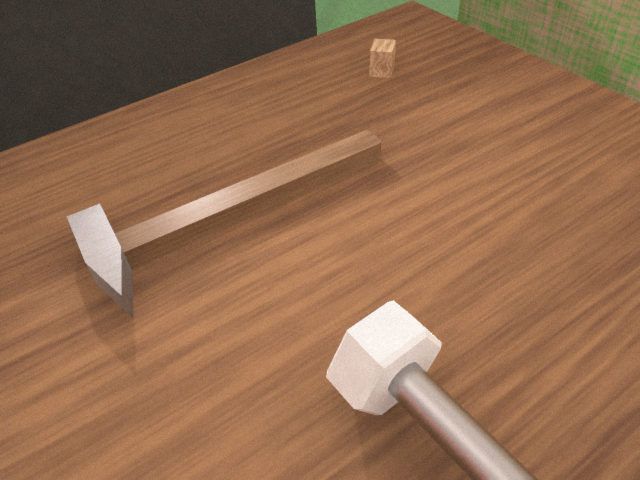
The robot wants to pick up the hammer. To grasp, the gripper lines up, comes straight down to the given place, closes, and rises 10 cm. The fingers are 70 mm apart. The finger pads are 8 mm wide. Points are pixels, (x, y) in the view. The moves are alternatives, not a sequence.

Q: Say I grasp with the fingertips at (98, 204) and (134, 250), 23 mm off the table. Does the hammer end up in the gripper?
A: No.

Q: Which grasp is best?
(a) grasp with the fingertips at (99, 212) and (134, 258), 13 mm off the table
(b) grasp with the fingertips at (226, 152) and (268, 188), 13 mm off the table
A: (a)

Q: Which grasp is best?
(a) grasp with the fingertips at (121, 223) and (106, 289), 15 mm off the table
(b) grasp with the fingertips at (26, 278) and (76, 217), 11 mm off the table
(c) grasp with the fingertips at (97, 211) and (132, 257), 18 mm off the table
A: (c)
